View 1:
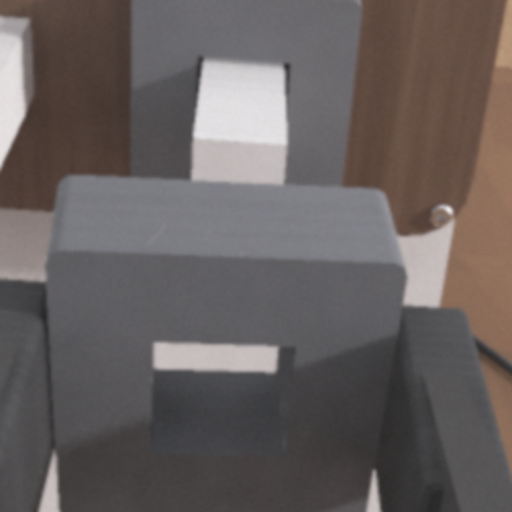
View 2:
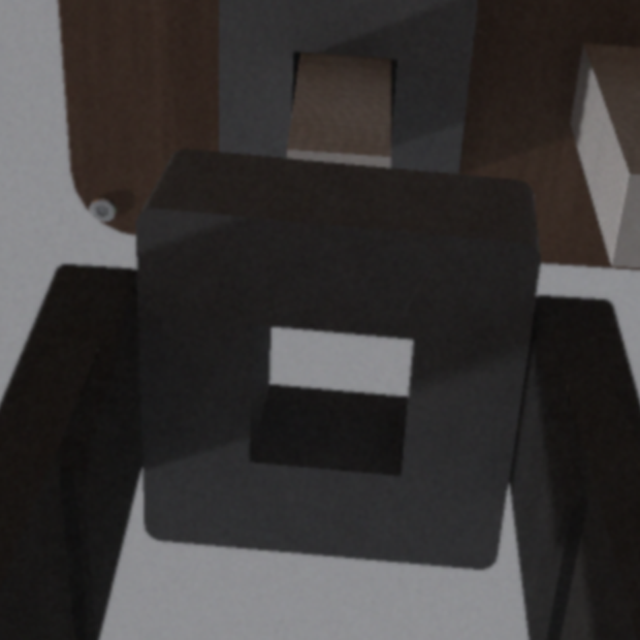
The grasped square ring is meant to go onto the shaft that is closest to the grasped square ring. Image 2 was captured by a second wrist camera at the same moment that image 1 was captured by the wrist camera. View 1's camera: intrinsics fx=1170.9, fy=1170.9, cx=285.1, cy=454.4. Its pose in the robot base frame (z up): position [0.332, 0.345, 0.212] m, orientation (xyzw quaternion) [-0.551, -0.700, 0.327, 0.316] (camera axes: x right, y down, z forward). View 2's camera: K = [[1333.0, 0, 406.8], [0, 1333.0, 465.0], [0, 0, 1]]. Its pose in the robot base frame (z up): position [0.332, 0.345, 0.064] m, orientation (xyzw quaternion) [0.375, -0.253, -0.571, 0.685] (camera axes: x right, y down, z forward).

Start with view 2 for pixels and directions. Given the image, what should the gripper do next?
Swing the grasped square ring's back end 3 degrees to the right and 4 degrees away from the viewer, pivoting on its leading end. Move the grasped square ring 1.6 mm to the left and 2.2 mm away from the viewer. Then slide it straight on.
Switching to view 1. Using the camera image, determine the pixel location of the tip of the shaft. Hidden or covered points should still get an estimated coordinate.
[237, 185]
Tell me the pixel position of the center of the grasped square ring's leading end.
[217, 319]
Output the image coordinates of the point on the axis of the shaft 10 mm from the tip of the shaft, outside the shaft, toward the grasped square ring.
[236, 213]
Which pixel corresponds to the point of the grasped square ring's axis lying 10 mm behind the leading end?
[219, 366]
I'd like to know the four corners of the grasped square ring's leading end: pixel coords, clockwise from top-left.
[57, 172], [388, 188], [349, 439], [69, 433]
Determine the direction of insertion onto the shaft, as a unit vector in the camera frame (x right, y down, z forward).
[-0.01, -0.59, 0.81]
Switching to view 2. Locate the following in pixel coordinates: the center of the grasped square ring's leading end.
[342, 327]
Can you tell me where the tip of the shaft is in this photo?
[336, 201]
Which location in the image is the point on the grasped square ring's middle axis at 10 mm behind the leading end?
[335, 370]
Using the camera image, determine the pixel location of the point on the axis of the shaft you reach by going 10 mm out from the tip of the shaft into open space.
[334, 235]
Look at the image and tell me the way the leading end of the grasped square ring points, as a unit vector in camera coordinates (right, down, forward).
[0.04, -0.53, 0.84]
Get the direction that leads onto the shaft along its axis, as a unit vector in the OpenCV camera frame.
[-0.01, -0.59, 0.80]
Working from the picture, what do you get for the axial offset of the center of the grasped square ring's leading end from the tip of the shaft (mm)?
36.4 mm
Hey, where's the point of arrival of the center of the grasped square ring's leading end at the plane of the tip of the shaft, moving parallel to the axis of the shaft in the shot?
[349, 187]
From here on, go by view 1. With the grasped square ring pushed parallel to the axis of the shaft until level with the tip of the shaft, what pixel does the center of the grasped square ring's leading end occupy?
[225, 198]
